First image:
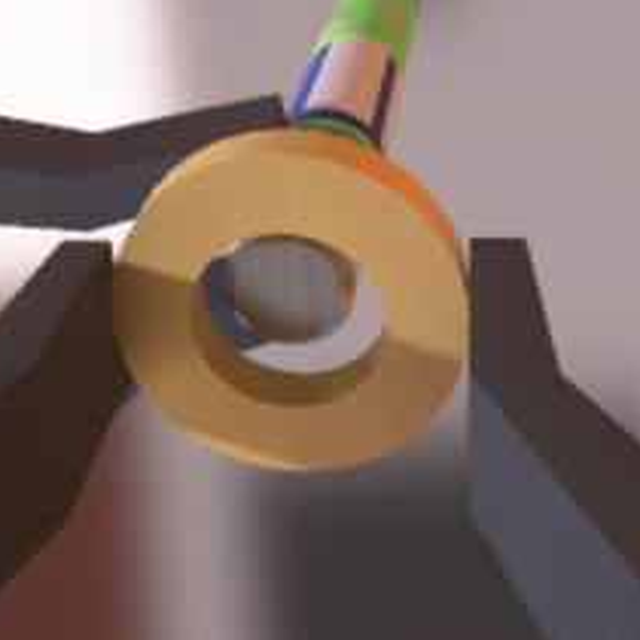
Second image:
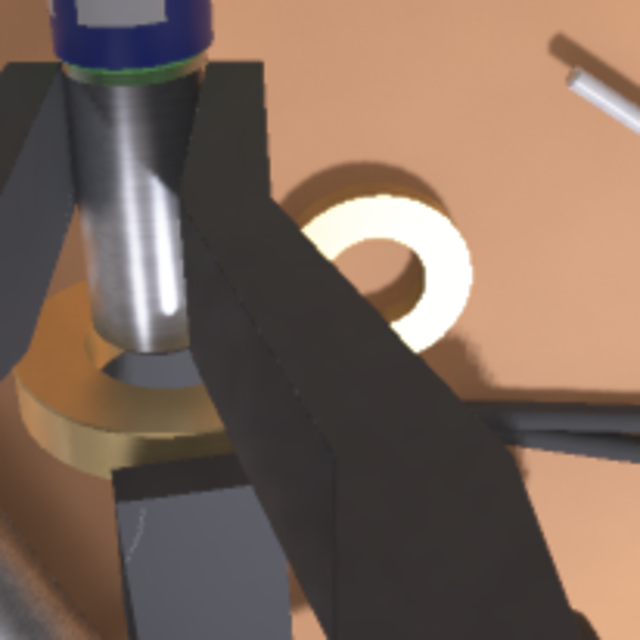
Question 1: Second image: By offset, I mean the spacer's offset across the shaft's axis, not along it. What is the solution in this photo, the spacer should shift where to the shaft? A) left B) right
A
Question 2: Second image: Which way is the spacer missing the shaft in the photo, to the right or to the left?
It's missing it to the right.
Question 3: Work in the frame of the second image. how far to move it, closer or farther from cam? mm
closer, 2 mm
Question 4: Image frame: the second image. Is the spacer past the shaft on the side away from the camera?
Yes
